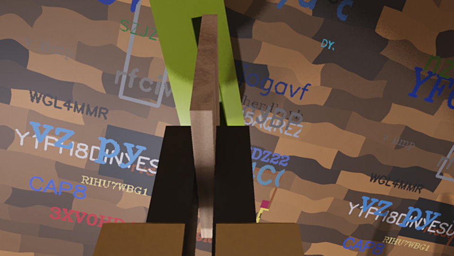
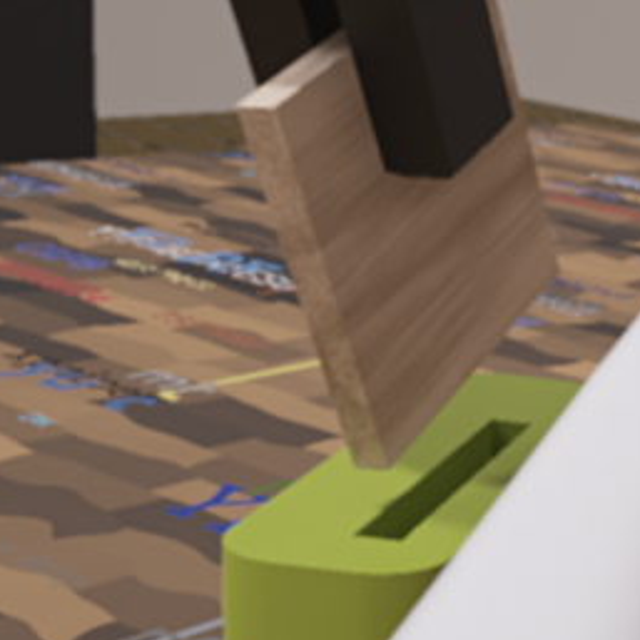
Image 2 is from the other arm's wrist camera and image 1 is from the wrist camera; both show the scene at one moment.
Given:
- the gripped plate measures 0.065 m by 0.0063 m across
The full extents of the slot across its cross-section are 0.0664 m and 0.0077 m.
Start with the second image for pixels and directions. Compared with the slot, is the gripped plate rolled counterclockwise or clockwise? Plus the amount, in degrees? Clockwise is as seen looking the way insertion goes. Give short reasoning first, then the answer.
Across its leading end, its midline runs from (449, 361) to (482, 363)
Matched to the slot, that would run from (448, 363) to (483, 362)
So it's rolled about 9° clockwise
So: clockwise, 9 deg

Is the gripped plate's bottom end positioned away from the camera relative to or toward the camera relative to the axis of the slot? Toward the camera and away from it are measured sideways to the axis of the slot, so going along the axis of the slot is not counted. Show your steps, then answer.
The second image: leading end at (466, 362), slot at (451, 473)
The first image: leading end at (212, 79), slot at (211, 80)
Let g be the gap along the axis, d the offset away from the second image's camera, and s the offset to the right in the second image
s ≈ 1.8 mm
In the second image it looks 19.6 mm out along the axis: 0.94 g + 0.33 d = 19.6
In the first image it looks -0.3 mm out along the axis: 0.25 g - 0.93 d - 0.29 s = -0.3
Solving: g = 19.1 mm, d = 4.9 mm
So: away

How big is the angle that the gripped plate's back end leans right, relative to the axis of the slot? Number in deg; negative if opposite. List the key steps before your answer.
Leading end at (466, 362)
30 mm back along its center line: (424, 212)
If it were straight, that would be at (471, 195)
The difference has a component of 45.6 px left
At about 6.17 px/mm, that's 45.6 / 6.17 = 7.4 mm
Its back end leans asin(7.4 / 30) = 14° that way, so its leading end points right
So: -14

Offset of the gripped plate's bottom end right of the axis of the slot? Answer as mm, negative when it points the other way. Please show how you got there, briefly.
Leading end at (466, 362), slot at (451, 473)
Gap along the axis ≈ 19.1 mm
Pushed straight in, it lands at (462, 464)
Its miss has a component of 10.8 px right
Scale that way ≈ 5.88 px/mm
Offset = 10.8 / 5.88 = 1.8 mm
So: 1.8

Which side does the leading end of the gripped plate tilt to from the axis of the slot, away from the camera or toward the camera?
away

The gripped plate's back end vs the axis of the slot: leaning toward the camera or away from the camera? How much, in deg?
toward, 15 deg

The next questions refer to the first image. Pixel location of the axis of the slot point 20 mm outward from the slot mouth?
(214, 90)

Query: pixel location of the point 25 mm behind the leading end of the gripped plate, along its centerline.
(210, 112)

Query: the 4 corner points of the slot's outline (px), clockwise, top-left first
(191, 18), (206, 15), (229, 134), (216, 137)

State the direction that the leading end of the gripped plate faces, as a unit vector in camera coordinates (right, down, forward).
[0.00, -0.66, 0.75]

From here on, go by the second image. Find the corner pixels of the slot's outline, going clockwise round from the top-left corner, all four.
(353, 535), (493, 418), (532, 422), (400, 541)

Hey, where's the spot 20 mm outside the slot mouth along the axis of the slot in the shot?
(455, 364)

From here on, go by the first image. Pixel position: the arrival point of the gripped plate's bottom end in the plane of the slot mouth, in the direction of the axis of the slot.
(210, 71)

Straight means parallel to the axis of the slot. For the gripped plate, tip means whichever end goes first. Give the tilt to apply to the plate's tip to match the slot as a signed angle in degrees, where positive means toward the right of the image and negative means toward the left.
-5°

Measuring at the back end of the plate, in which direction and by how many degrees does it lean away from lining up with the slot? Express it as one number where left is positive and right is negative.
+5°

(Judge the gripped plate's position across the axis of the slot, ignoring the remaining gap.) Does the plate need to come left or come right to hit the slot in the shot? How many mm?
Right, 0.7 mm

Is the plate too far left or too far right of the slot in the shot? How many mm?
Left, 0.7 mm
